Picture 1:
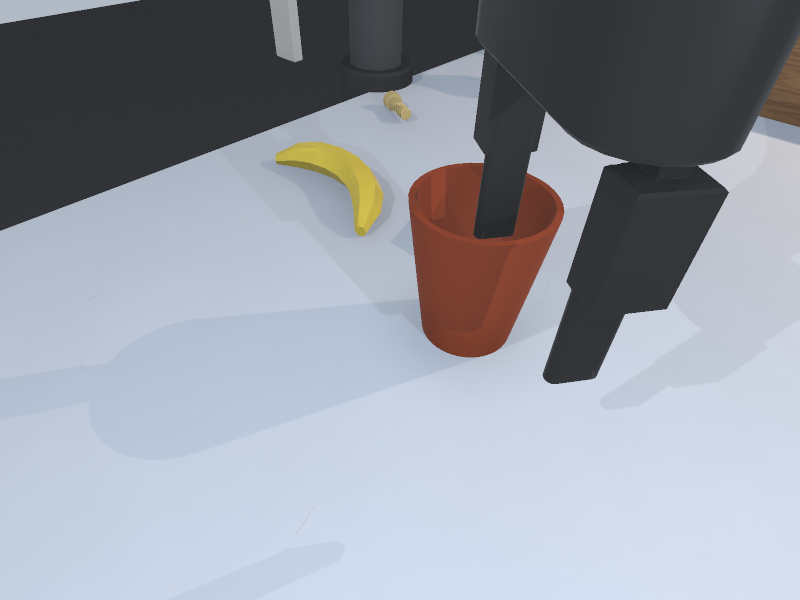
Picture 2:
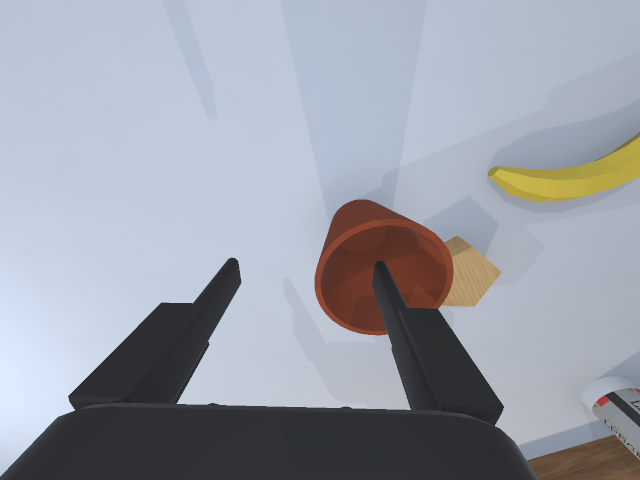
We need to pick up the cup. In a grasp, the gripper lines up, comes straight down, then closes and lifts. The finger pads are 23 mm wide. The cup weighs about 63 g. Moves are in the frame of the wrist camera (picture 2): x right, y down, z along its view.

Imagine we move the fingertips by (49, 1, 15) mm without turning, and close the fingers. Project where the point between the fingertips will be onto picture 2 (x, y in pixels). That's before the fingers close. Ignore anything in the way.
(373, 271)

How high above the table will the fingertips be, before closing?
49 mm

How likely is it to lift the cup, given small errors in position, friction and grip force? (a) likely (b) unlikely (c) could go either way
a

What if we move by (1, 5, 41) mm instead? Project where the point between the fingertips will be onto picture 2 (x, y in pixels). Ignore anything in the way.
(310, 271)

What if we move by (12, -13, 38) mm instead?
(323, 250)
